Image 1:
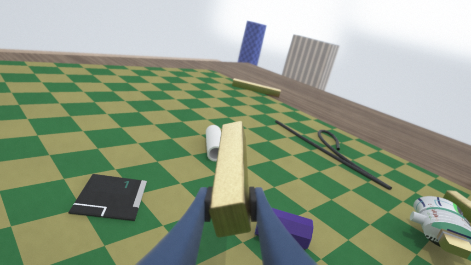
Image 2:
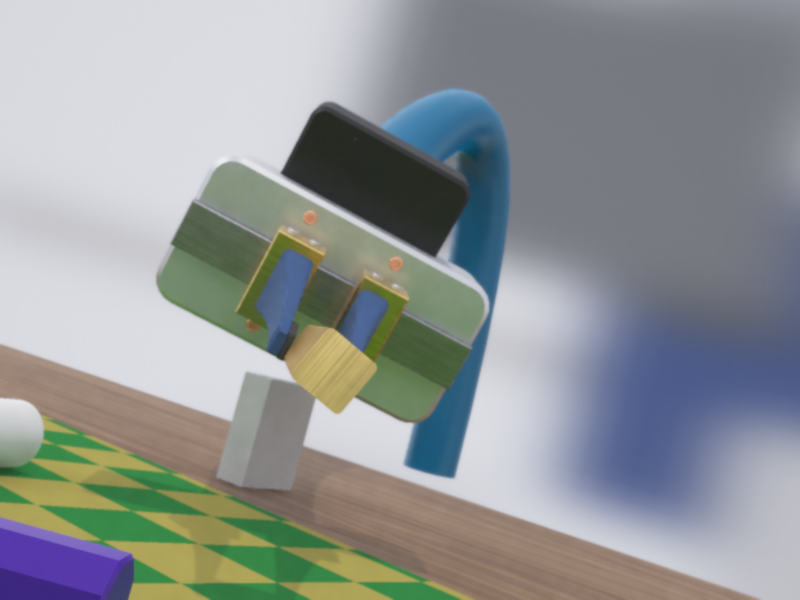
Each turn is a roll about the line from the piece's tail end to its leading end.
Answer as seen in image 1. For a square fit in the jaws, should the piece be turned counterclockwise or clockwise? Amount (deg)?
Clockwise, 12°
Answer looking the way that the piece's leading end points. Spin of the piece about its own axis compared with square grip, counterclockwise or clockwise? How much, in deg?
Counterclockwise, 12°
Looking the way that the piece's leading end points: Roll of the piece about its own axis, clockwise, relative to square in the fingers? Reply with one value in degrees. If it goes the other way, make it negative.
-12
